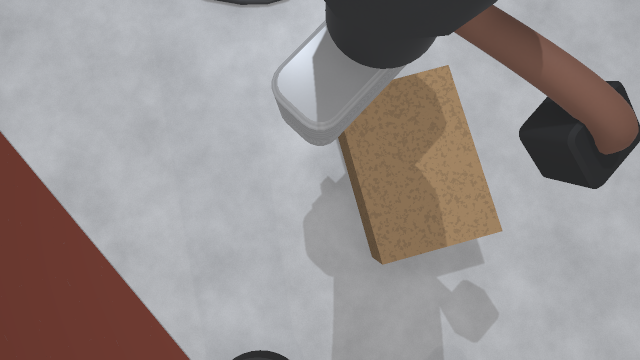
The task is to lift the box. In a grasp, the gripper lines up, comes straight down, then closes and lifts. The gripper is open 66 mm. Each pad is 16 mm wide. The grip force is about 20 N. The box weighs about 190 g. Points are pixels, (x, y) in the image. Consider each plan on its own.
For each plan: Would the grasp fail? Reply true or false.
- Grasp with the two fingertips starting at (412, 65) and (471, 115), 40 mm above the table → true
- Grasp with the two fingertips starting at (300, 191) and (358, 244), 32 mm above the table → true
